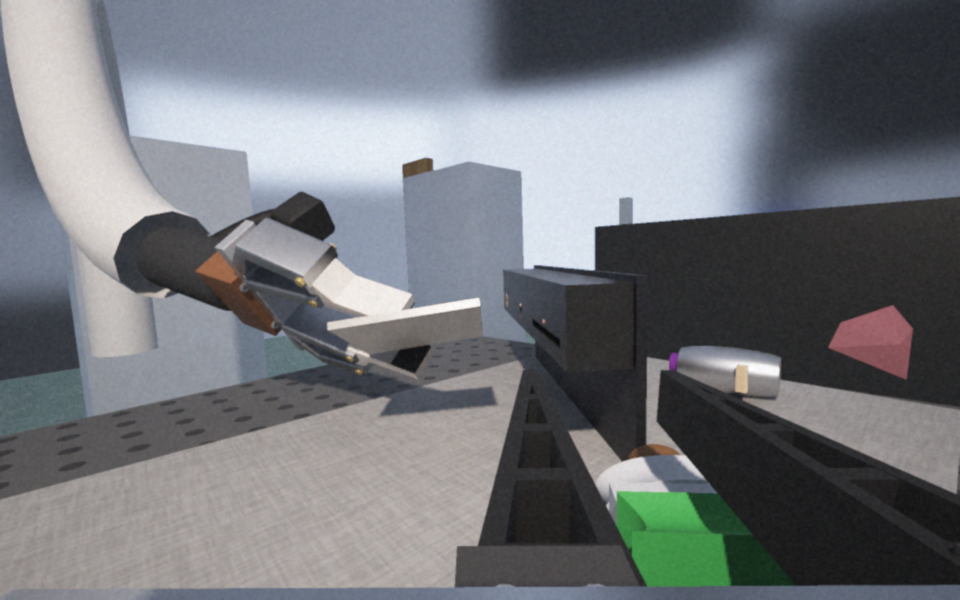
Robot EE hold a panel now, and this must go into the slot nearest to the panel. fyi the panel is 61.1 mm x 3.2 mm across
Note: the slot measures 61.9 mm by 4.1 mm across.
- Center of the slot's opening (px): [544, 331]
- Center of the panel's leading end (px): [481, 319]
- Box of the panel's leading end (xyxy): [479, 298, 482, 336]
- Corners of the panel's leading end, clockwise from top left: [479, 298], [480, 305], [482, 336], [482, 330]
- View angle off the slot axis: 78°
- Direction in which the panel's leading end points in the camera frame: [0.99, -0.16, 0.02]
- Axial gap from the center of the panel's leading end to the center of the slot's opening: 31 mm
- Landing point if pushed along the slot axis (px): [544, 316]
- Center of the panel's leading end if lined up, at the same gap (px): [481, 334]
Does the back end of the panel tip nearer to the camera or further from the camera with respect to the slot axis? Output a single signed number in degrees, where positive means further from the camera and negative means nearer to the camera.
3
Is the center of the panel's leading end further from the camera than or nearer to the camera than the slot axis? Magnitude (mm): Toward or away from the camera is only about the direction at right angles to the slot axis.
Can't tell exactly from this view: somewhere between 5 mm nearer and 6 mm further. I'd look again from closer, or from another side.
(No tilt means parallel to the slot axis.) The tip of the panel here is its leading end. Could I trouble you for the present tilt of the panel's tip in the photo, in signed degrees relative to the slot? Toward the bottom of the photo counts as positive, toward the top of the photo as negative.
-6°
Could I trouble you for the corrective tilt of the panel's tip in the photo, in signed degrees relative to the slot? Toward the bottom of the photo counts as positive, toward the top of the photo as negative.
+6°
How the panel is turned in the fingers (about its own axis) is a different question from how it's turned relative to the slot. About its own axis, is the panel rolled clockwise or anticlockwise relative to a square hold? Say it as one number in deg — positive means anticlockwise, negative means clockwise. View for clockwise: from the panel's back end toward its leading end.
-23
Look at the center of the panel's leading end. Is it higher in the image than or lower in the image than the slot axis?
Higher
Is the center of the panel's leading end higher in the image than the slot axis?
Yes
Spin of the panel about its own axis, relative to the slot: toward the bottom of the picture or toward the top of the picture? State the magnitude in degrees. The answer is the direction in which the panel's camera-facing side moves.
23° up
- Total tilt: 7°
